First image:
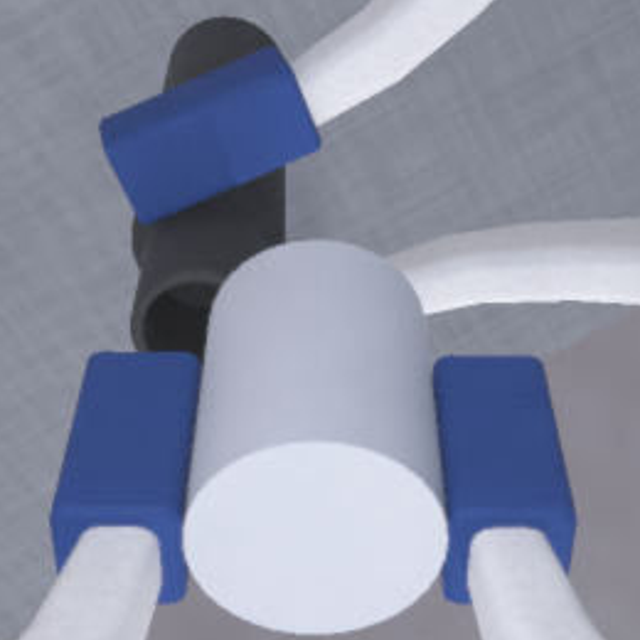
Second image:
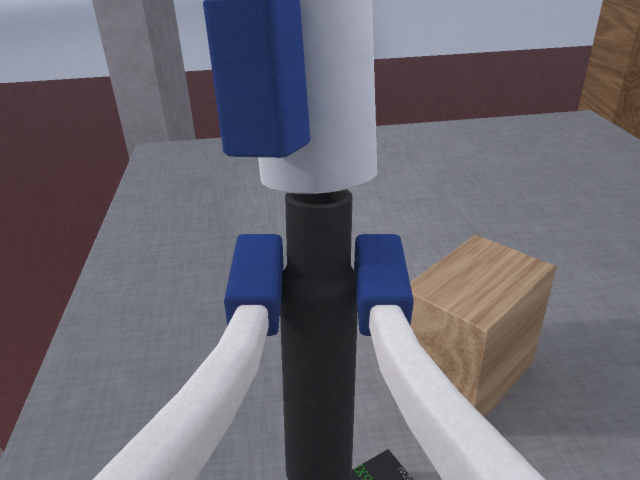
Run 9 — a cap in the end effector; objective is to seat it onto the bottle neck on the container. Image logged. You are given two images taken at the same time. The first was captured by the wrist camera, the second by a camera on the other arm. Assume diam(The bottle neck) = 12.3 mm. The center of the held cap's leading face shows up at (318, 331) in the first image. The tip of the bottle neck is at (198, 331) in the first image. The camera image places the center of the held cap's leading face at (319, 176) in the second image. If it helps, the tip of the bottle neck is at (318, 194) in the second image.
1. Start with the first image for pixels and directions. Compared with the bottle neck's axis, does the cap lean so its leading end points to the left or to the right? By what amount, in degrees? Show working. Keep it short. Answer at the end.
Leading end at (318, 331)
20 mm back along its center line: (316, 489)
If it were straight, that would be at (323, 471)
The difference has a component of 5.9 px to the left
At about 13.92 px/mm, that's 5.9 / 13.92 = 0.4 mm
Its tail end leans asin(0.4 / 20) = 1° that way, so its leading end points to the right
So: 1° right
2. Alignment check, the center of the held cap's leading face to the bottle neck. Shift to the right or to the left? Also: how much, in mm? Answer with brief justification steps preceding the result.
Leading end at (318, 331), bottle neck at (198, 331)
Gap along the axis ≈ 7.1 mm
Pushed straight on, it lands at (316, 290)
Its miss has a component of 116.1 px to the right
Scale that way ≈ 11.27 px/mm
Offset = 116.1 / 11.27 = 10.3 mm
So: 10.3 mm left
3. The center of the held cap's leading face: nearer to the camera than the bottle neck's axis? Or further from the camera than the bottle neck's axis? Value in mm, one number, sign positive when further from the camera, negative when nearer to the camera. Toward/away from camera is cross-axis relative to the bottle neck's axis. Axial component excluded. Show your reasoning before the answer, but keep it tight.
The first image: leading end at (318, 331), bottle neck at (198, 331)
The second image: leading end at (319, 176), bottle neck at (318, 194)
Let g be the gap along the axis, d the offset away from the first image's camera, and s the offset to the right in the first image
s ≈ 10.3 mm
In the first image it looks -1.1 mm out along the axis: 0.5 g + 0.86 d - 0.07 s = -1.1
In the second image it looks 2.8 mm out along the axis: 0.94 g + 0.14 d - 0.32 s = 2.8
Solving: g = 7.2 mm, d = -4.6 mm
So: -4.6
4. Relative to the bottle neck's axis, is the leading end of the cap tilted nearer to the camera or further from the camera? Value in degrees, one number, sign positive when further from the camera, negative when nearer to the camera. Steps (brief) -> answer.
If it were straight, the cap would be seen about 30° from end-on
It's seen about 35° from end-on
Its tail end leans 35 - 30 = 5° further from the camera, so its leading end points nearer to the camera
So: -5
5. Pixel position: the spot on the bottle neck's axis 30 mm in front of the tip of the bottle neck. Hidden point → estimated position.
(175, 544)
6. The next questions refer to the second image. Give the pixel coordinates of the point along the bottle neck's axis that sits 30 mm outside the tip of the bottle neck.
(318, 15)
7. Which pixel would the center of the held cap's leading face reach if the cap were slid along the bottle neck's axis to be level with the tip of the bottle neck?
(319, 218)
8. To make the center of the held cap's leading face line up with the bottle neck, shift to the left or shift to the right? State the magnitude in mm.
0.0 mm
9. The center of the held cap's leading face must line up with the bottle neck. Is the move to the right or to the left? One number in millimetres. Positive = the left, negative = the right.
0.0
